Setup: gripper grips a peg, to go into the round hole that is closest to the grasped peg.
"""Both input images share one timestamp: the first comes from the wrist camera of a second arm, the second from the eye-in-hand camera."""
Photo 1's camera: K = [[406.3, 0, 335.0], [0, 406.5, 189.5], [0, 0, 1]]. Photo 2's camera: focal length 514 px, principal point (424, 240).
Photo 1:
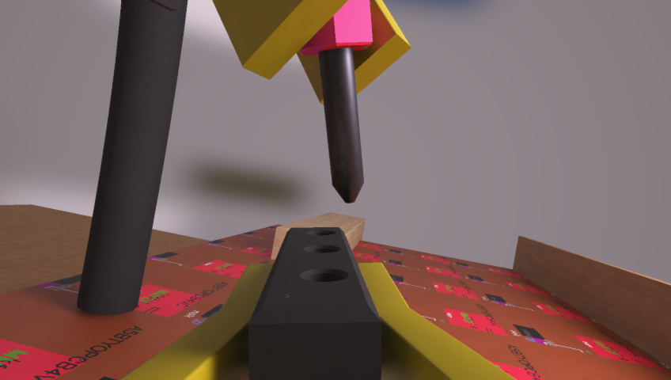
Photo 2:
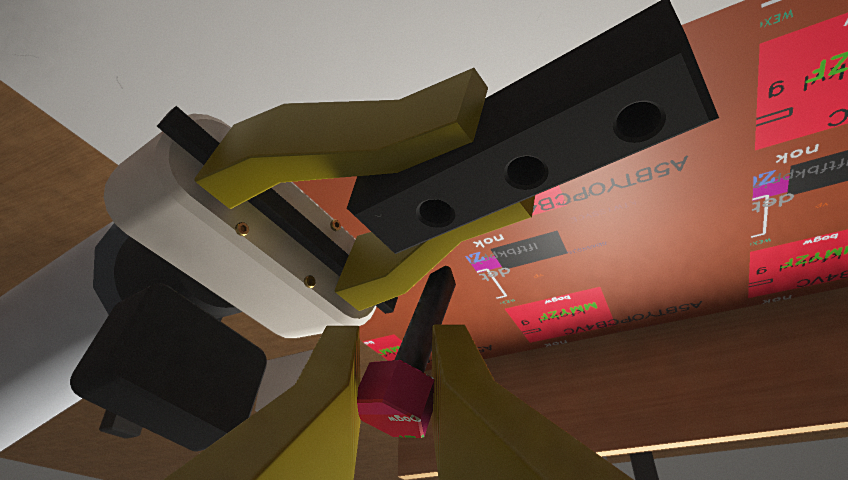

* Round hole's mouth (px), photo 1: (324, 274)
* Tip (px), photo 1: (349, 201)
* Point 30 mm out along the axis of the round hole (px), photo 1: (324, 145)
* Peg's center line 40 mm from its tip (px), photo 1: (332, 21)
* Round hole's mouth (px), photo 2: (435, 213)
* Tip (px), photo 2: (447, 268)
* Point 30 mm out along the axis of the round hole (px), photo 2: (421, 297)
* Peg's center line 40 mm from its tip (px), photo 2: (395, 402)
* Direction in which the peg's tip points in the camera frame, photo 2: [0.32, -0.70, 0.64]
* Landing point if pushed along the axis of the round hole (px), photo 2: (452, 224)
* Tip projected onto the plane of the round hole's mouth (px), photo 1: (349, 272)
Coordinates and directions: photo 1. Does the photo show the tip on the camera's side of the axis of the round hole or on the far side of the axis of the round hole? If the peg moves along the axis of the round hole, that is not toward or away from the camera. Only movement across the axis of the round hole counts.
Far side
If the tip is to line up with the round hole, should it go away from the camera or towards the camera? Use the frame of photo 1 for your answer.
Towards
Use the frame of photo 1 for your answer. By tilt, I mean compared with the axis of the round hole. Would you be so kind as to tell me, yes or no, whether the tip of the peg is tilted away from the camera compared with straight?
Yes
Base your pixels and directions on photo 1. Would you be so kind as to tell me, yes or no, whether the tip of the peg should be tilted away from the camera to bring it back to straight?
No
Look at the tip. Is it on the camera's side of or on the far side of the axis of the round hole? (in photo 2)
Far side
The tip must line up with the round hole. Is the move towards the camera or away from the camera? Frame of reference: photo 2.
Towards
